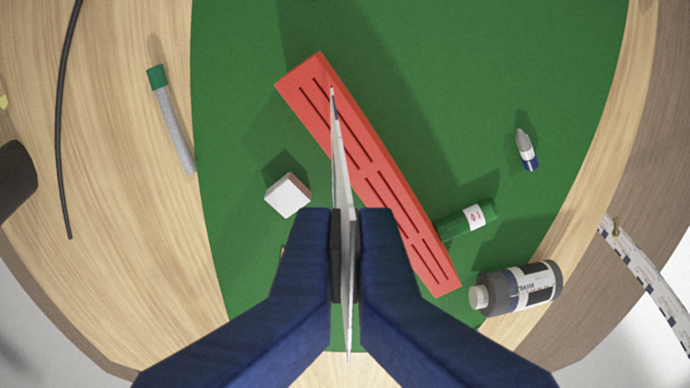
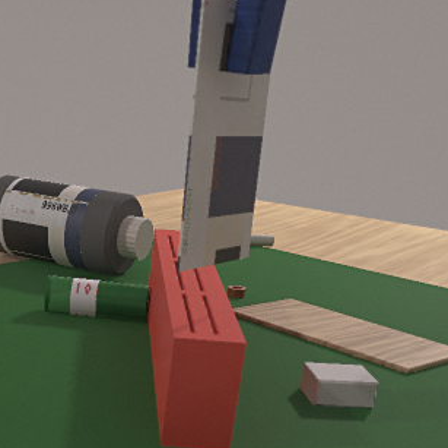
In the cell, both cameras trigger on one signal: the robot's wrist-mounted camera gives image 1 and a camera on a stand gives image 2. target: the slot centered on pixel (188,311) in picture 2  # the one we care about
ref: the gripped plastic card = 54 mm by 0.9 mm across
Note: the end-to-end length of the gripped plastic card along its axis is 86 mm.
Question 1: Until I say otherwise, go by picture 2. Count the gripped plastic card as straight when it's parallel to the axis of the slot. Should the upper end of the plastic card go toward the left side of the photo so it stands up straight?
No

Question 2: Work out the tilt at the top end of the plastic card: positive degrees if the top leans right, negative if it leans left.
-2°

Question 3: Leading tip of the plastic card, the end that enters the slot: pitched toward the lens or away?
Toward the lens

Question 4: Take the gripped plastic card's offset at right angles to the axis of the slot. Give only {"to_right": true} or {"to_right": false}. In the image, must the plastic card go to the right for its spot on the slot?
{"to_right": false}

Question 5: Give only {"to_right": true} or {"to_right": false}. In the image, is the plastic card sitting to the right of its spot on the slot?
{"to_right": true}

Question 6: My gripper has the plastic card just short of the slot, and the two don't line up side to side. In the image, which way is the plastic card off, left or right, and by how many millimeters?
Right, 7 mm
